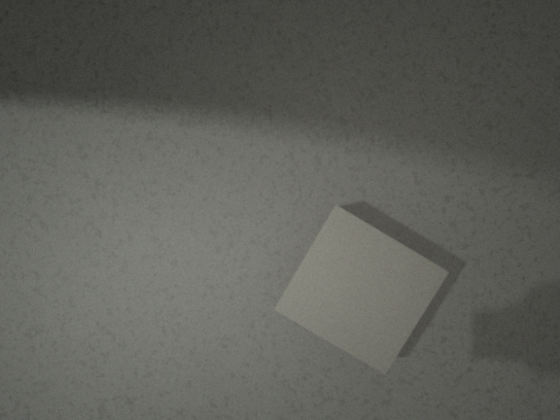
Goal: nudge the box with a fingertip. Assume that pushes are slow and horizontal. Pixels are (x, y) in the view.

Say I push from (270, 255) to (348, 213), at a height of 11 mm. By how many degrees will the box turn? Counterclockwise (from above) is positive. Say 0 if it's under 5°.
-25
